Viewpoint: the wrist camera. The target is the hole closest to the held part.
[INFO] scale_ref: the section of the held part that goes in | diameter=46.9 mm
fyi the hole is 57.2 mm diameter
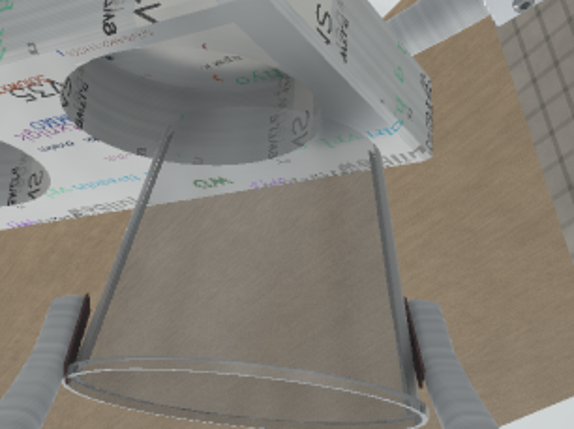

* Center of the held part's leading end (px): [271, 155]
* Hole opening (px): [191, 113]
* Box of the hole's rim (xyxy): [60, 46, 321, 165]
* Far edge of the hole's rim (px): [192, 164]
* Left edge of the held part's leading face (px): [161, 142]
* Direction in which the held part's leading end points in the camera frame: [0.10, -0.94, 0.34]
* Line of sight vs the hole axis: 64.0°
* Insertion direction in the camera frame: [0.05, -0.93, 0.35]
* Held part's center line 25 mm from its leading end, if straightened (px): [264, 268]
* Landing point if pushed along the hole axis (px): [273, 111]

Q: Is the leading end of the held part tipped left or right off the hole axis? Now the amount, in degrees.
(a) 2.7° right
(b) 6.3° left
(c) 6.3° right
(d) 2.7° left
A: a

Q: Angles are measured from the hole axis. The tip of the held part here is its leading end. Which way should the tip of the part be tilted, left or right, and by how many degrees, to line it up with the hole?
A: Left, 2.7 degrees

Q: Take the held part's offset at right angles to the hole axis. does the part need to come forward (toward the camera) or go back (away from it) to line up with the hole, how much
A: back, 4.0 mm

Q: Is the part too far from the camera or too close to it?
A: Too close to the camera, by 4.0 mm.

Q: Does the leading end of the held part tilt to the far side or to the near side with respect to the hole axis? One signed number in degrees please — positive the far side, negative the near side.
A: -1.1
